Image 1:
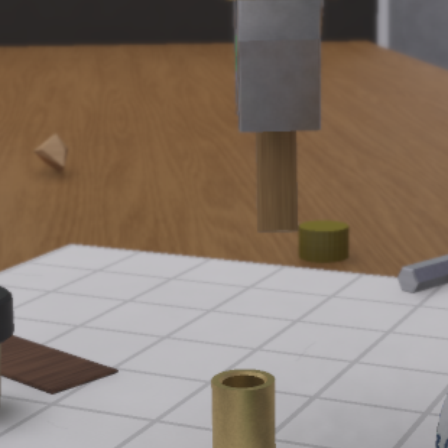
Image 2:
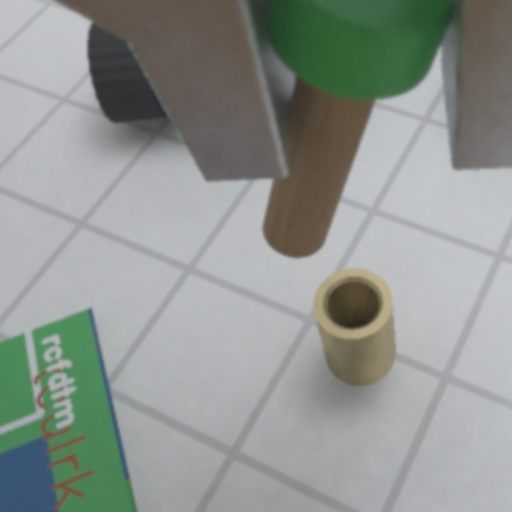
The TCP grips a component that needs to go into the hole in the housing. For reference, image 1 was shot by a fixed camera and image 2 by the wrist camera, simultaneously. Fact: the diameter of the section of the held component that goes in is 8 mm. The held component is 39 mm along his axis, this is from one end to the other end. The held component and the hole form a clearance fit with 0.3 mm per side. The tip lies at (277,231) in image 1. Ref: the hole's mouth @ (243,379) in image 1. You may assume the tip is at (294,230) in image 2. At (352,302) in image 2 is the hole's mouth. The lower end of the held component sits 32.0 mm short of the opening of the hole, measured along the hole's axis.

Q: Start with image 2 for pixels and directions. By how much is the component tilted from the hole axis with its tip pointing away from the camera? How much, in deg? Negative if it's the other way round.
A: 4
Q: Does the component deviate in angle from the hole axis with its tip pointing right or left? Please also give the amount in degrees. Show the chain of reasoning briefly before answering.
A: Tip at (294,230)
30 mm back along its center line: (346,52)
If it were straight, that would be at (249,45)
The difference has a component of 94.4 px right
At about 10.99 px/mm, that's 94.4 / 10.99 = 8.6 mm
Its back end leans asin(8.6 / 30) = 17° that way, so its tip points left
So: Left, 17°
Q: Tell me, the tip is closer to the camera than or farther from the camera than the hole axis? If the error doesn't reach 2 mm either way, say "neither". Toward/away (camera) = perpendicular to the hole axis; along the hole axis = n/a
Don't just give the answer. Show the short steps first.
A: Image 2: tip at (294,230), hole at (352,302)
Image 1: tip at (277,231), hole at (243,379)
Let g be the gap along the axis, d the offset away from image 2's camera, and s the offset to the right in image 2
s ≈ -6.0 mm
In image 2 it looks 9.8 mm out along the axis: 0.48 g + 0.88 d + 0.04 s = 9.8
In image 1 it looks 28.6 mm out along the axis: 0.94 g - 0.07 d + 0.33 s = 28.6
Solving: g = 32.1 mm, d = -6.1 mm
So: Closer
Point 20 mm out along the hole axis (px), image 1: (241,285)
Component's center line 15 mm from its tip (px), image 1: (276,155)
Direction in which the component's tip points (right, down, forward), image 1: [0.02, 1.00, -0.08]
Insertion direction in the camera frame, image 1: [0.00, 0.98, 0.21]
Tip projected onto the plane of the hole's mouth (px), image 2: (322,343)
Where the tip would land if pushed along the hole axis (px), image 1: (278,386)
